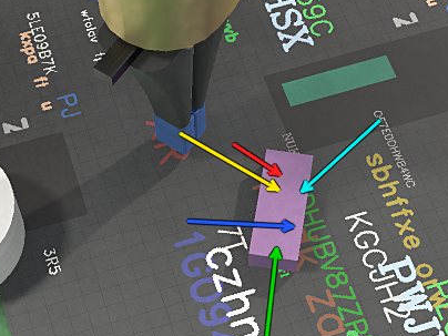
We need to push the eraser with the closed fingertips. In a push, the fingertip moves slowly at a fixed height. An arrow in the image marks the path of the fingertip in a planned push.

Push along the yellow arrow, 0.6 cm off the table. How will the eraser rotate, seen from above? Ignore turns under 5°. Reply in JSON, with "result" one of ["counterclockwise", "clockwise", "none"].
{"result": "clockwise"}
